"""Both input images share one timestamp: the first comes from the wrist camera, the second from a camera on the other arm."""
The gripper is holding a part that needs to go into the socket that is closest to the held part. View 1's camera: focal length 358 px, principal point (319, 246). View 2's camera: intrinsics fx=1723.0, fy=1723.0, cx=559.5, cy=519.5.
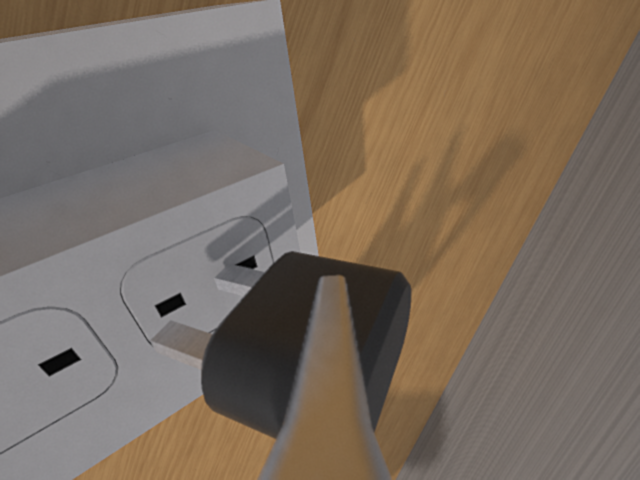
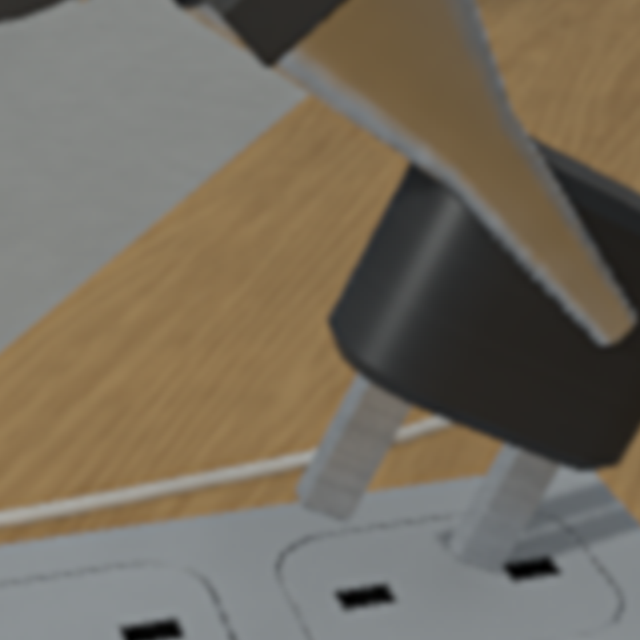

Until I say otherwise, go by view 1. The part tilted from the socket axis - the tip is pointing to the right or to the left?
Left
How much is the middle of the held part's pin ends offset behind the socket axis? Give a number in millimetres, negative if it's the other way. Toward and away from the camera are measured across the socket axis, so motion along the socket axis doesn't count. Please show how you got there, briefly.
View 1: tip at (194, 303), socket at (210, 284)
View 2: tip at (398, 535), socket at (450, 582)
Let g be the gap along the axis, d the offset away from view 1's camera, and s the offset to the right in view 1
s ≈ -5.7 mm
In view 1 it looks 1.4 mm out along the axis: 0.62 g + 0.78 d + 0.04 s = 1.4
In view 2 it looks 5.5 mm out along the axis: 0.85 g - 0.46 d + 0.27 s = 5.5
Solving: g = 6.6 mm, d = -3.1 mm
Answer: -3.1
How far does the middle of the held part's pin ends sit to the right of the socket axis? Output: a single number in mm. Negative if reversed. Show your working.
Tip at (194, 303), socket at (210, 284)
Gap along the axis ≈ 6.6 mm
Pushed straight in, it lands at (185, 289)
Its miss has a component of 22.7 px to the left
Scale that way ≈ 3.95 px/mm
Offset = 22.7 / 3.95 = 5.7 mm
Answer: -5.7
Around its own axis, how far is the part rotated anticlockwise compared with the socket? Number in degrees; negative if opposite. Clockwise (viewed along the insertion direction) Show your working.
Across its tip, its midline runs from (151, 346) to (228, 269)
Matched to the socket, that would run from (152, 347) to (228, 268)
So it's rolled about 2° clockwise
Answer: -2
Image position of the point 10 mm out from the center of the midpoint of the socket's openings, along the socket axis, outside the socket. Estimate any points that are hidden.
(225, 304)
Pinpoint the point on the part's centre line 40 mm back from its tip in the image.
(343, 347)
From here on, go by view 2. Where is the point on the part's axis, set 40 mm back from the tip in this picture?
(557, 250)
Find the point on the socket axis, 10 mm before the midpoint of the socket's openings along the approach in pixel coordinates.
(452, 513)
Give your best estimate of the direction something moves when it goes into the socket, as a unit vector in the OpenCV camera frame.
[-0.06, 0.86, 0.50]
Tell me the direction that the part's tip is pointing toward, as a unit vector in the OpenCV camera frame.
[-0.49, 0.83, 0.26]
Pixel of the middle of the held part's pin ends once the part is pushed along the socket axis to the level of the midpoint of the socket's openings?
(397, 581)
